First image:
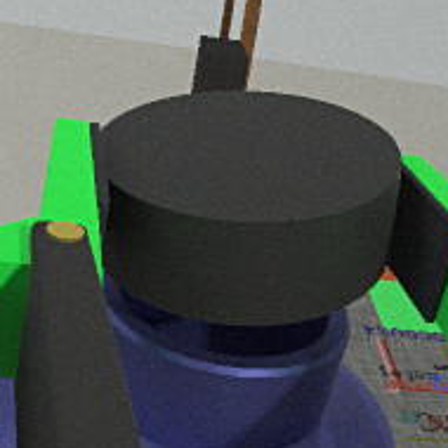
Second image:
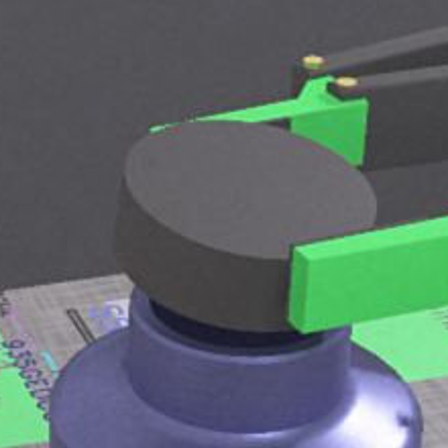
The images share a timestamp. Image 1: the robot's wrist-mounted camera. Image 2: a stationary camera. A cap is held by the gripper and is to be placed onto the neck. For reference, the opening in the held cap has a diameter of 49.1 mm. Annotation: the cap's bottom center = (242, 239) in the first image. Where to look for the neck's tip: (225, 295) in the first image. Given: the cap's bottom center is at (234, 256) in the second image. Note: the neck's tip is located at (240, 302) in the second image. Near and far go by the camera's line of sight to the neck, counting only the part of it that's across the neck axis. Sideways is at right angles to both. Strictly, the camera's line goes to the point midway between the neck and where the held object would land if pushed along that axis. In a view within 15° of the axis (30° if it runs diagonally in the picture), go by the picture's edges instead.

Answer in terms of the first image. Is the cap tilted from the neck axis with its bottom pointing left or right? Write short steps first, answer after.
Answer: Bottom at (242, 239)
10 mm back along its center line: (245, 190)
If it were straight, that would be at (253, 189)
The difference has a component of 7.7 px left
At about 5.63 px/mm, that's 7.7 / 5.63 = 1.4 mm
Its upper end leans asin(1.4 / 10) = 8° that way, so its bottom points right
=> Right

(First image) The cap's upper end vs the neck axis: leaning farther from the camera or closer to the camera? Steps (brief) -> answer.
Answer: If it were straight, the cap would be seen about 65° from end-on
It's seen about 60° from end-on
Its upper end leans 65 - 60 = 5° closer to the camera, so its bottom points farther from the camera
=> Closer

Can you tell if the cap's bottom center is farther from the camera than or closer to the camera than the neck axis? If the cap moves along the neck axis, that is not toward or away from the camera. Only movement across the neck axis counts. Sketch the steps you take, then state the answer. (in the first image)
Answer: The first image: bottom at (242, 239), neck at (225, 295)
The second image: bottom at (234, 256), neck at (240, 302)
Let g be the gap along the axis, d the offset away from the first image's camera, and s the offset to the right in the first image
s ≈ 0.7 mm
In the first image it looks 10.4 mm out along the axis: 0.88 g + 0.48 d = 10.4
In the second image it looks -1.9 mm across the axis (right is positive): -0.97 d - 0.24 s = -1.9
Solving: g = 10.8 mm, d = 1.8 mm
=> Farther
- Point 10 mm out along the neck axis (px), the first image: (236, 247)
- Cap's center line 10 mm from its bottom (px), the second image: (242, 218)
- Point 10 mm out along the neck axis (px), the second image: (242, 261)
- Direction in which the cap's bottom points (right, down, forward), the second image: [-0.09, 0.82, 0.56]
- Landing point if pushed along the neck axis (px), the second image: (231, 301)
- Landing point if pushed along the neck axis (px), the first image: (229, 291)
